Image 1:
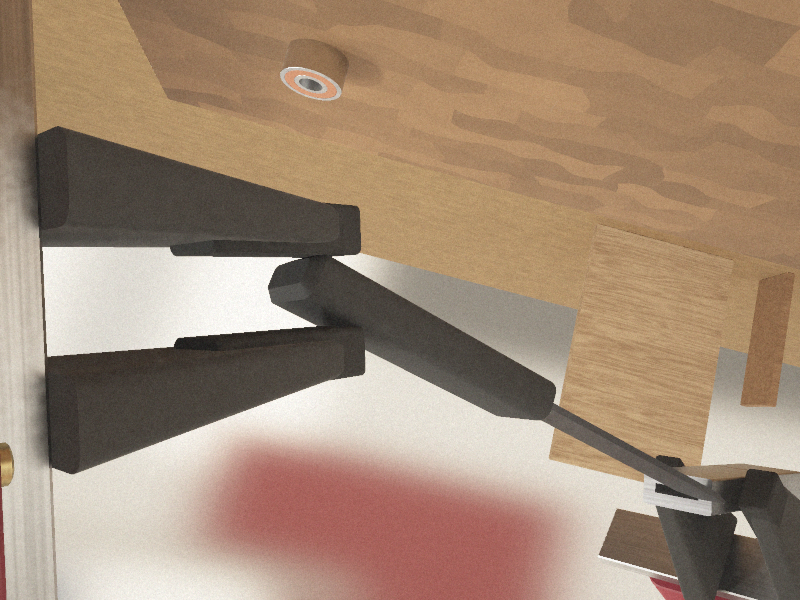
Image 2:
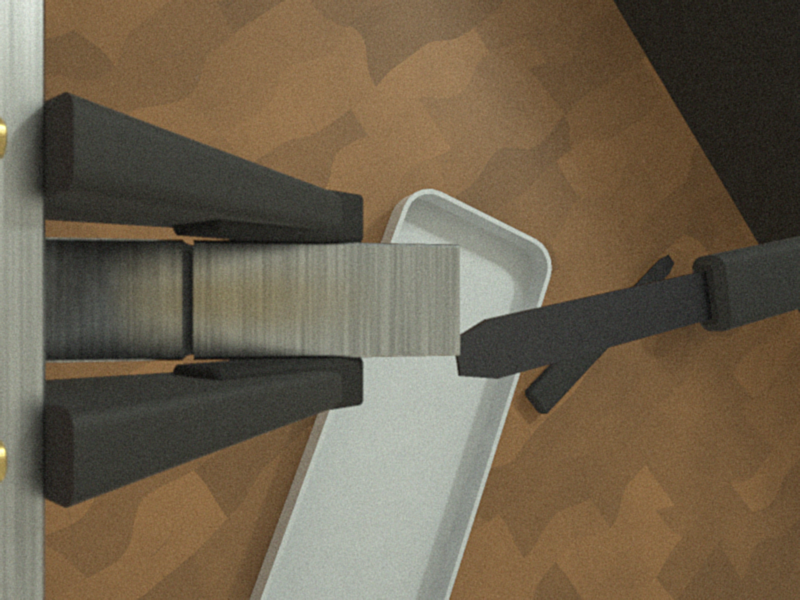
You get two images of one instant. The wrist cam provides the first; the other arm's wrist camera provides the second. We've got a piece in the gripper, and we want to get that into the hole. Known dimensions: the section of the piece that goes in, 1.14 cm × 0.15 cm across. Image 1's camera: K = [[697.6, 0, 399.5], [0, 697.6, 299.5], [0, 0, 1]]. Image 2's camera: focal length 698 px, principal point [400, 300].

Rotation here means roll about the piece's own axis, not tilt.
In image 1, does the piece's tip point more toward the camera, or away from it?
away
